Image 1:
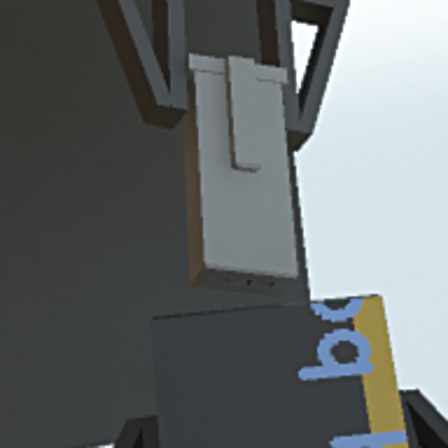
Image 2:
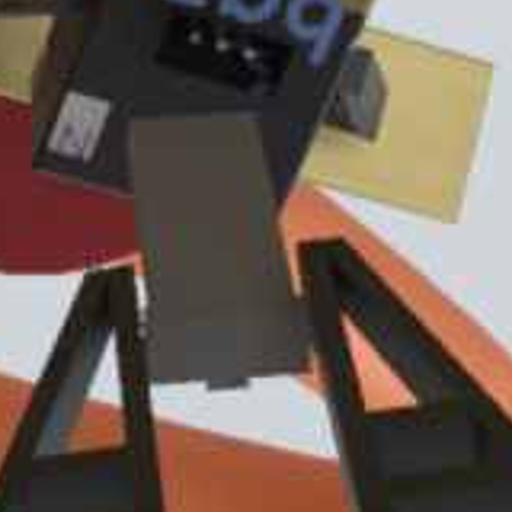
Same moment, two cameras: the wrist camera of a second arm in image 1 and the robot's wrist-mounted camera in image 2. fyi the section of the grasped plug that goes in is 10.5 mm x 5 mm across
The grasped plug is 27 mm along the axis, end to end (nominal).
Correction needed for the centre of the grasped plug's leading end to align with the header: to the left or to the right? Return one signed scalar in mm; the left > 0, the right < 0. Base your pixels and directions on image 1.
-2.1
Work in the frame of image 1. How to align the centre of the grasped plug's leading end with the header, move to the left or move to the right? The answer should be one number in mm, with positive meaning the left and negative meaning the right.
-2.1
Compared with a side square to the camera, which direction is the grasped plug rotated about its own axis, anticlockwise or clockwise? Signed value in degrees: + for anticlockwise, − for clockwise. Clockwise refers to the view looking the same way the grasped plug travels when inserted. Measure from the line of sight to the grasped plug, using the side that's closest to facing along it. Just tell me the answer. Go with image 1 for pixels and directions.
21.6
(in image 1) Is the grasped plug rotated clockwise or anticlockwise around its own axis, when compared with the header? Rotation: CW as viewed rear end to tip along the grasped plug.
anticlockwise
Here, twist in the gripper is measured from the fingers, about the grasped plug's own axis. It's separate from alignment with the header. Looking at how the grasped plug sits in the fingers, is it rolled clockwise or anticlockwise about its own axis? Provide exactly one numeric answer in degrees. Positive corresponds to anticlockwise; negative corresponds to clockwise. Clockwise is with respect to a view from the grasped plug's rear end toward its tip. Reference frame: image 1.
-4.3
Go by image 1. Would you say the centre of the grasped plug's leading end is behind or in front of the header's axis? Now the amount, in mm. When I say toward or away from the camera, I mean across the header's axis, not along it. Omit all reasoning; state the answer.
3.7 mm in front
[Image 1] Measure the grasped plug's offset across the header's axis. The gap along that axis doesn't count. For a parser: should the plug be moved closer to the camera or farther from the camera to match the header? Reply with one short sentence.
It should be moved farther from the camera.
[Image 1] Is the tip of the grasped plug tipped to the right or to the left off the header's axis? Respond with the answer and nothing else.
left
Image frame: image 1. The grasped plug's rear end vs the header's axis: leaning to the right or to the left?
right
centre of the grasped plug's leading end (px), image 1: (244, 282)
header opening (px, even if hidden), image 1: (274, 372)
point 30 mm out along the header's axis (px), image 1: (244, 131)
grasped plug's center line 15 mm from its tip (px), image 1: (235, 161)
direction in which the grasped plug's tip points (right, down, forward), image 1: [0.04, 0.79, -0.61]
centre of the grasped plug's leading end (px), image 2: (191, 139)
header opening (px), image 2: (223, 54)
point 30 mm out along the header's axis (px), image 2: (252, 264)
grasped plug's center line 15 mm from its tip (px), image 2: (210, 249)
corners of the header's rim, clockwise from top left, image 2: (174, 9), (295, 45), (272, 99), (152, 64)
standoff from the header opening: 8.9 mm
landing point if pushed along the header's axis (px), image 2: (185, 82)
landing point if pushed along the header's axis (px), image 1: (253, 359)
